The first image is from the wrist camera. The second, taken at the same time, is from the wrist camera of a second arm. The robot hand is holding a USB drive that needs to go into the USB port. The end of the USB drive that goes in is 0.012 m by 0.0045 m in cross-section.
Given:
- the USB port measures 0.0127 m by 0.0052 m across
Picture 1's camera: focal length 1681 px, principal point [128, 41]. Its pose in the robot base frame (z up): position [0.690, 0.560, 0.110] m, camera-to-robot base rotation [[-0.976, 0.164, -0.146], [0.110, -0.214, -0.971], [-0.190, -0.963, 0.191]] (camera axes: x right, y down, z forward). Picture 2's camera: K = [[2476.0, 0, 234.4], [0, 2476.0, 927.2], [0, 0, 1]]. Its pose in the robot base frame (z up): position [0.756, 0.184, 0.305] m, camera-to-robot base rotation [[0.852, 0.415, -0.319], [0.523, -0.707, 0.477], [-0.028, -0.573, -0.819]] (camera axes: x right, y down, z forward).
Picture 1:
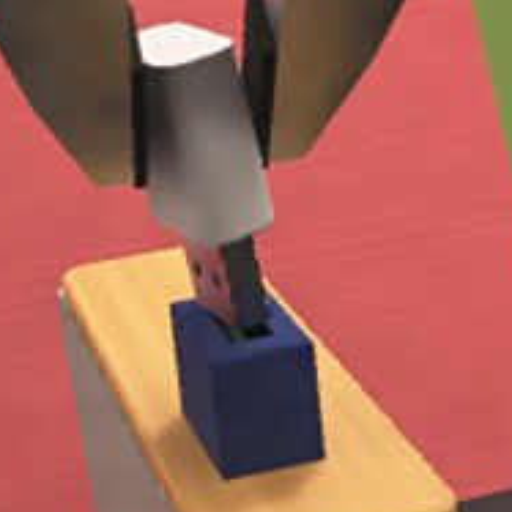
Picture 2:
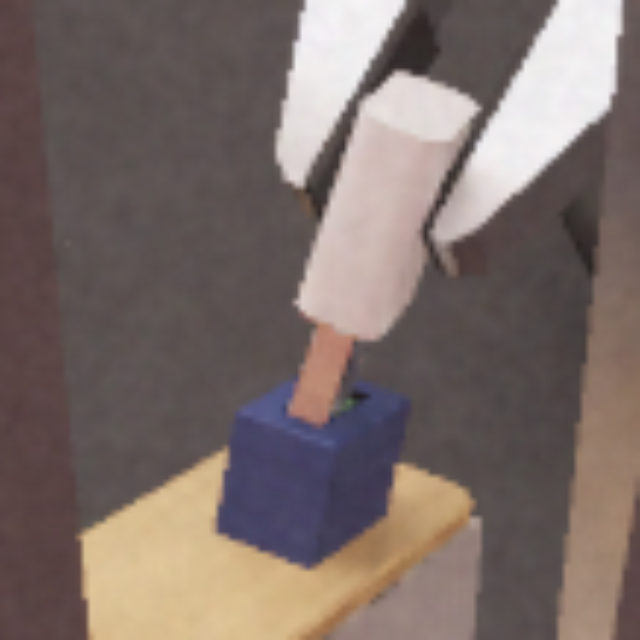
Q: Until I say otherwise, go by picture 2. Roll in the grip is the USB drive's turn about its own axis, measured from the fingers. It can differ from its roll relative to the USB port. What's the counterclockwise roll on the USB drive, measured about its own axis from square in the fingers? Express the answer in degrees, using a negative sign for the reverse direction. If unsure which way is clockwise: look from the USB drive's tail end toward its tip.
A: 17
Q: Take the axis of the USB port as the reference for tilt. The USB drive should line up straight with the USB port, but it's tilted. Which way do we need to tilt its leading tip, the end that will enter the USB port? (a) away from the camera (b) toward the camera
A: b
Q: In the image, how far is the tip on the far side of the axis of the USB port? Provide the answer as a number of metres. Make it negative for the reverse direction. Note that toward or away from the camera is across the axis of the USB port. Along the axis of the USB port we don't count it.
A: -0.0017
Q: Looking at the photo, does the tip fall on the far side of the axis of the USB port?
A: No
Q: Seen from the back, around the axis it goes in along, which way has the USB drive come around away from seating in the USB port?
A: Counterclockwise
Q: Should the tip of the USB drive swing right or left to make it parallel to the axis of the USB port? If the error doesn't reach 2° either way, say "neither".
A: Right
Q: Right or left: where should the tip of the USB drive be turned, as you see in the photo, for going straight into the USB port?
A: right
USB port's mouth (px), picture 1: [238, 320]
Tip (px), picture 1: [233, 311]
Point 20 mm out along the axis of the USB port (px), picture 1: [220, 159]
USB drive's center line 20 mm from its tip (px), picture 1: [196, 157]
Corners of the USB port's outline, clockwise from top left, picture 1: [203, 306], [244, 298], [274, 335], [231, 343]
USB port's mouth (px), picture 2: [326, 402]
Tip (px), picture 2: [320, 403]
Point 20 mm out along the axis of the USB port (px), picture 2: [363, 227]
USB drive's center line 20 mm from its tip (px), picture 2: [377, 234]
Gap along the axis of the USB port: 0.0004 m
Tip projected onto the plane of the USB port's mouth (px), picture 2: [319, 407]
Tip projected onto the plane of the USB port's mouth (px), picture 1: [234, 314]
